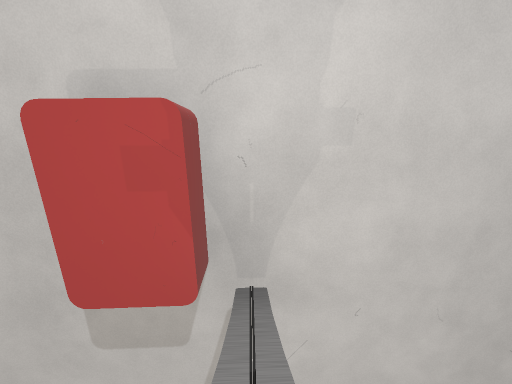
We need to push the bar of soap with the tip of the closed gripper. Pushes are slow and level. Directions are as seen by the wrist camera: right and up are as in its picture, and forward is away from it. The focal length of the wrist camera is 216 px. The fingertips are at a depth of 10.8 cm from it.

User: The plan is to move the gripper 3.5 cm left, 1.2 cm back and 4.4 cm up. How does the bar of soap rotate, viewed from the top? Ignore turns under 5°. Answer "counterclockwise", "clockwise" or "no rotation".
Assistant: no rotation

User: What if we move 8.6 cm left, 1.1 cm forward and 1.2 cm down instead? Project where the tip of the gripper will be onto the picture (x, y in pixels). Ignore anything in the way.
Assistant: (95, 306)

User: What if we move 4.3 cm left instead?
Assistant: (166, 294)
